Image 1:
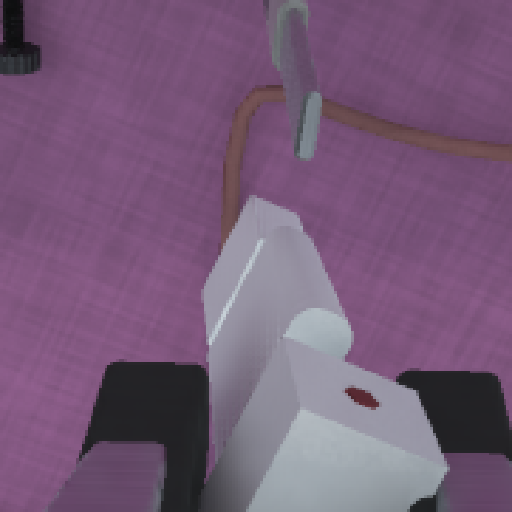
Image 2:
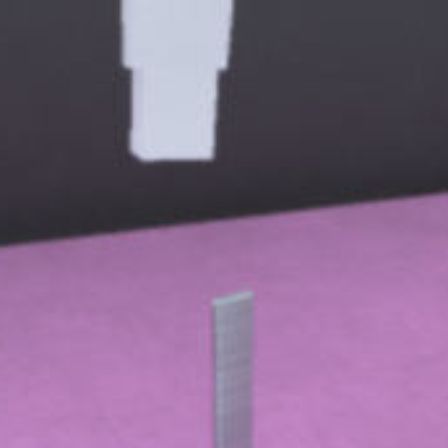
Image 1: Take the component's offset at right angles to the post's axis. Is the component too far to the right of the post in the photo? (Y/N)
N
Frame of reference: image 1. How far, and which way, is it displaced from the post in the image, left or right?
10 mm left
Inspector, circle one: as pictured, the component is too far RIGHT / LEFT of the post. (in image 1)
Left
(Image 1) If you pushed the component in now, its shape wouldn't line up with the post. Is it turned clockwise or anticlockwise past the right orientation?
It's turned clockwise past it.
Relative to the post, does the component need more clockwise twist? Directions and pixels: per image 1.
No.
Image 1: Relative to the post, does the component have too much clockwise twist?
Yes.
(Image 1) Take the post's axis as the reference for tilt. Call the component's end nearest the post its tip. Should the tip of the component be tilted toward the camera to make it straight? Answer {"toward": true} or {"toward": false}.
{"toward": true}
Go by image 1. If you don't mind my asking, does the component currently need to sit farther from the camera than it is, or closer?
closer
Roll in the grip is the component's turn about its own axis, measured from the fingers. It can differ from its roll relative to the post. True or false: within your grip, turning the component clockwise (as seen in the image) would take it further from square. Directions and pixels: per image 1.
True
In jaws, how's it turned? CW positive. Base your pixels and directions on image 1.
+25°
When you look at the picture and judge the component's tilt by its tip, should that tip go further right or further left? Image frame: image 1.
The tip should go further right.
